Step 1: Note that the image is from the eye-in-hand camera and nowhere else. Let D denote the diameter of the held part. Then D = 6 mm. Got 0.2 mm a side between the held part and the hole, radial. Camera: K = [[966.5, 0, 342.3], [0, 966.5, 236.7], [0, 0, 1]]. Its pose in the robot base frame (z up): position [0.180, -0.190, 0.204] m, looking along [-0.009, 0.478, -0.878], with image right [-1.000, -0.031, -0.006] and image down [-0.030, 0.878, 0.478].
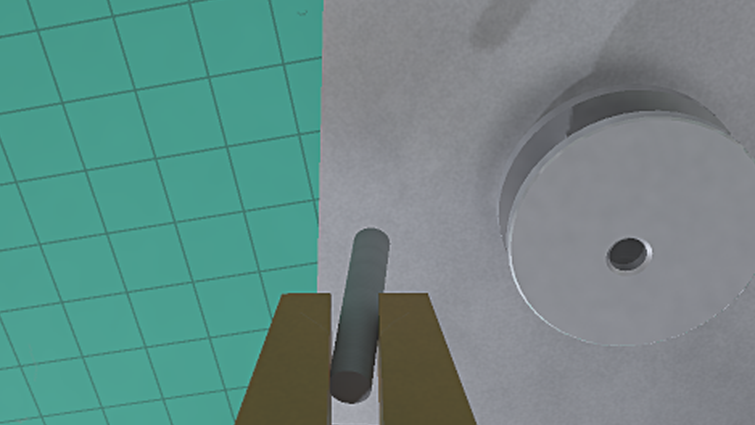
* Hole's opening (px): (629, 256)
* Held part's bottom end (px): (371, 243)
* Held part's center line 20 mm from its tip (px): (359, 320)
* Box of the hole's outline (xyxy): [610, 240, 648, 272]
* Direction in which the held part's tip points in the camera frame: [0.11, -0.56, 0.82]
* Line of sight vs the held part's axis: 35°
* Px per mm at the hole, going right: 6.2
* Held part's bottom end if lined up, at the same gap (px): (633, 265)
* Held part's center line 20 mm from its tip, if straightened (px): (374, 309)
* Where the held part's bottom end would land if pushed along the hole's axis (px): (371, 234)
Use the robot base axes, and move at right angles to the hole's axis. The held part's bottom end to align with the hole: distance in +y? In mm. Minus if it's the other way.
3
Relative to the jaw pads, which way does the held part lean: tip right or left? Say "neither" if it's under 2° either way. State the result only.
Right
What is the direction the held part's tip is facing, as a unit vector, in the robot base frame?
[-0.10, -0.10, -0.99]
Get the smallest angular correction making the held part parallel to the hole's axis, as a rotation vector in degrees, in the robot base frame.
[6, -6, 0]
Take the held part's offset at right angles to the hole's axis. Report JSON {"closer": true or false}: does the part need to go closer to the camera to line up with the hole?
{"closer": false}
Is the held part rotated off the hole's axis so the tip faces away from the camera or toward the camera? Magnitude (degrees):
Toward, 4°
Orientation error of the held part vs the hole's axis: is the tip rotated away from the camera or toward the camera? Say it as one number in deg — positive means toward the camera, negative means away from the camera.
4
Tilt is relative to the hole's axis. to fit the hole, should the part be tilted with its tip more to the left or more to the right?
left
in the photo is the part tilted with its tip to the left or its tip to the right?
right
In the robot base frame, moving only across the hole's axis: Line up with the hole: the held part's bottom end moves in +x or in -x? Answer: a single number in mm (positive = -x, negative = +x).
43
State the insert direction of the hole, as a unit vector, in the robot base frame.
[0.00, 0.00, -1.00]
